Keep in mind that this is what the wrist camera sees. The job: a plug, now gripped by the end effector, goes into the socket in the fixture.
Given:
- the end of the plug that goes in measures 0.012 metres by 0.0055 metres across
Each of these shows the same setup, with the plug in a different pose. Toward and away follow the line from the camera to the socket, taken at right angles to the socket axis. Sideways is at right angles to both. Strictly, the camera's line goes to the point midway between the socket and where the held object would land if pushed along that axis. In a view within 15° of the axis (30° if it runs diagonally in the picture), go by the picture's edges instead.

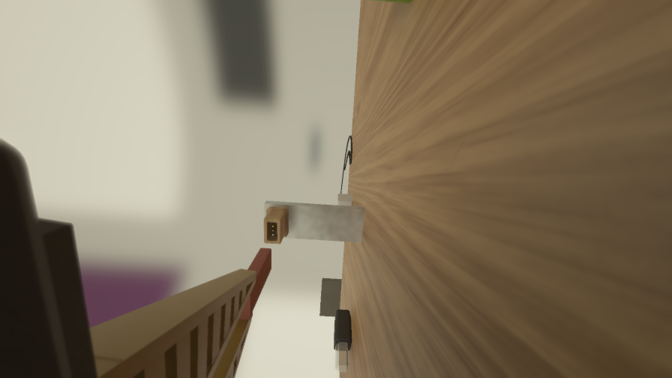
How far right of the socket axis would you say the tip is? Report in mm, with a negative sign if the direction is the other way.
3.9
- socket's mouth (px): (272, 231)
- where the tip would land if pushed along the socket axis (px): (279, 232)
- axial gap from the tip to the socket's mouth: 27.6 mm

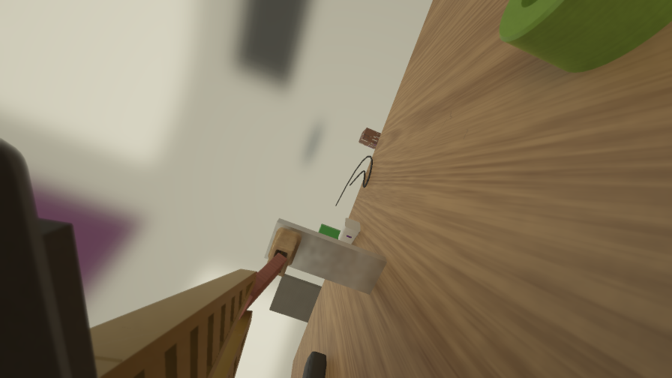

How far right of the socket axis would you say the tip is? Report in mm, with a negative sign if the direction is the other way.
0.4
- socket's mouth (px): (278, 261)
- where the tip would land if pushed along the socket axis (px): (279, 261)
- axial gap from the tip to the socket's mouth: 2.2 mm

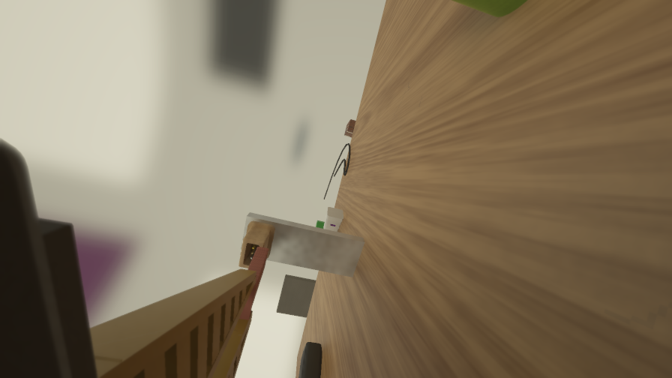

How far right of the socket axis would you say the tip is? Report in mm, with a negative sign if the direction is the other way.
4.8
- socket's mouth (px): (251, 255)
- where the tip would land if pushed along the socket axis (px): (261, 257)
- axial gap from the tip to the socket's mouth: 0.3 mm

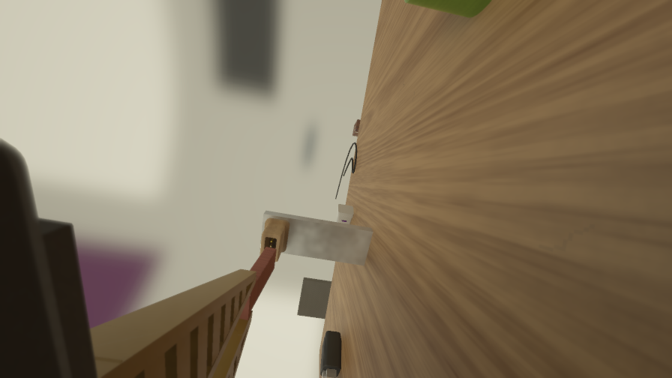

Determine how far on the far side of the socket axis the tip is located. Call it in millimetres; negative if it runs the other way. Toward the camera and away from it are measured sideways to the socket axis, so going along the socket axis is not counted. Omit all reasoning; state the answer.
-3.1

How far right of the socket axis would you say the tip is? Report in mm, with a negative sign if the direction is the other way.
2.3
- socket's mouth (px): (269, 247)
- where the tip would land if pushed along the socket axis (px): (276, 245)
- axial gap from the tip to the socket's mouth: 12.0 mm

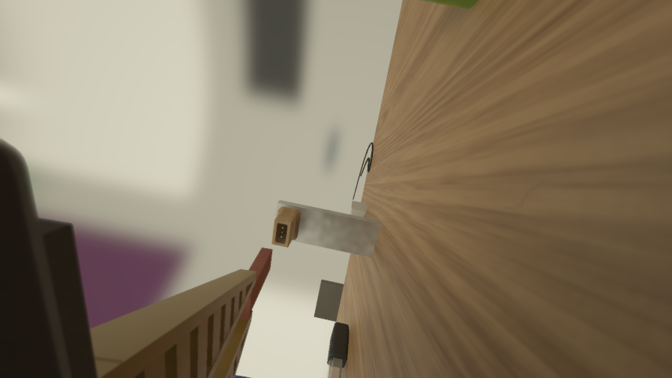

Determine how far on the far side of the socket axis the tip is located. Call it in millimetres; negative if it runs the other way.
2.5
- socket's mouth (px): (281, 233)
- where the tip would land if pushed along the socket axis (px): (280, 237)
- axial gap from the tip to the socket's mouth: 21.8 mm

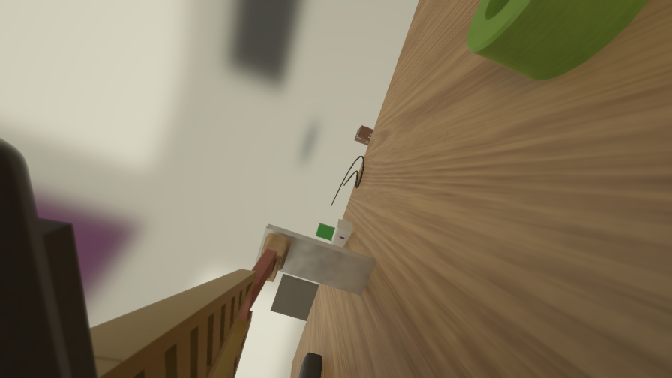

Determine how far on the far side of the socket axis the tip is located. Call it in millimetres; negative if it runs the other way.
-6.2
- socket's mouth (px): (268, 267)
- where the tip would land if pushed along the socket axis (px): (270, 256)
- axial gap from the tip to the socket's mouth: 2.3 mm

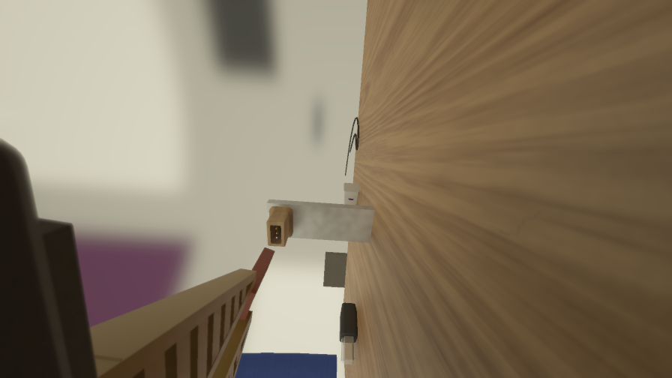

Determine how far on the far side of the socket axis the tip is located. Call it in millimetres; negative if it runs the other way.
0.1

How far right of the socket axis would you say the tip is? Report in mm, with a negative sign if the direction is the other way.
0.3
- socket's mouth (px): (275, 234)
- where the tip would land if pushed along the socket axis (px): (276, 235)
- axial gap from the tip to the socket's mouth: 19.9 mm

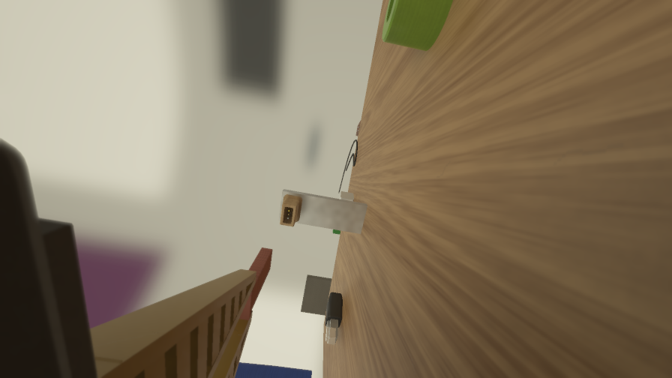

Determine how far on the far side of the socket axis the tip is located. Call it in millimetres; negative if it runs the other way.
0.0

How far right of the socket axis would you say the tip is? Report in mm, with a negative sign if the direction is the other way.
0.0
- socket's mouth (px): (288, 215)
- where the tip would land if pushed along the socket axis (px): (288, 215)
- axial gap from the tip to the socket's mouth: 53.1 mm
